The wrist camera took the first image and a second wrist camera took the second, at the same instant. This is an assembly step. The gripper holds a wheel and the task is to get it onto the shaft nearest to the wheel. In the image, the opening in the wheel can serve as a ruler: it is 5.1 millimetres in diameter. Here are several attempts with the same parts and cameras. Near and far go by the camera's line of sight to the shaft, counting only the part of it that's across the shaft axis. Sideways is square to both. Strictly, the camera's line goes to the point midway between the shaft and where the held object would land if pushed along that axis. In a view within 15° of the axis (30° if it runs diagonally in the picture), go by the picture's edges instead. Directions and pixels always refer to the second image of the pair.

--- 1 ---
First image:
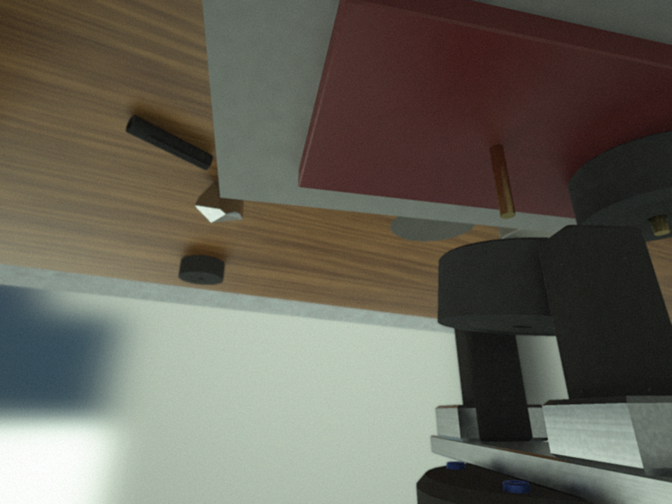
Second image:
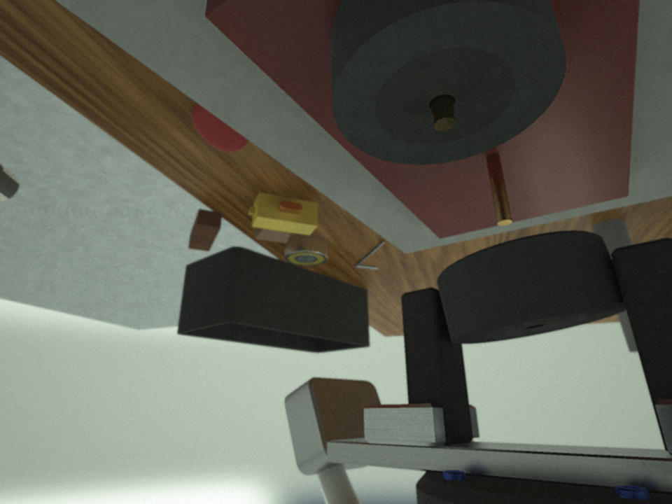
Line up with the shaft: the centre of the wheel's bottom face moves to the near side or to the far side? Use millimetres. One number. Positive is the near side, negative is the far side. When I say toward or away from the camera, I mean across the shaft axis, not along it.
-2.0

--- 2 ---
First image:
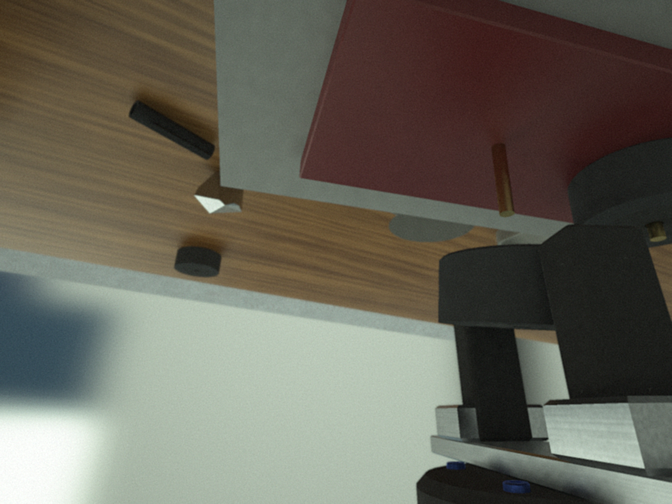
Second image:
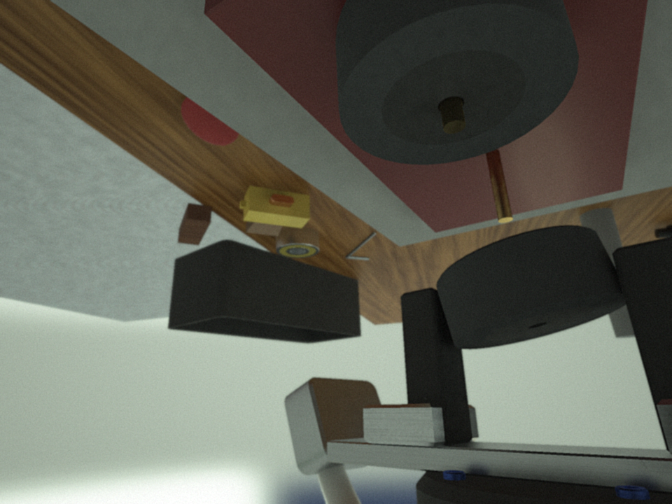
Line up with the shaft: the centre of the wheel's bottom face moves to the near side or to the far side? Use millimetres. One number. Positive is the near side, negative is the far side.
-2.1

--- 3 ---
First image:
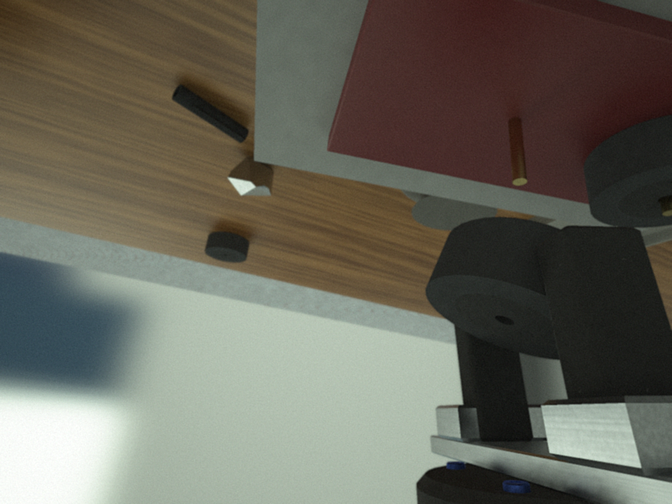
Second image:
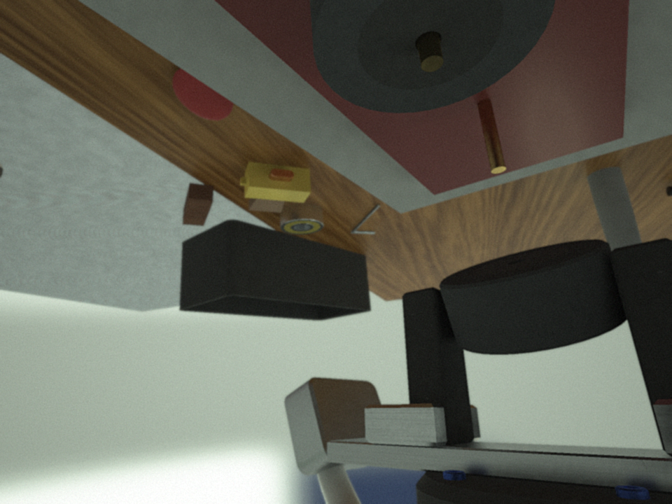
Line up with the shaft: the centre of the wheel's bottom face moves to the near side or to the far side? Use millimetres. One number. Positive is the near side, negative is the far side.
1.7
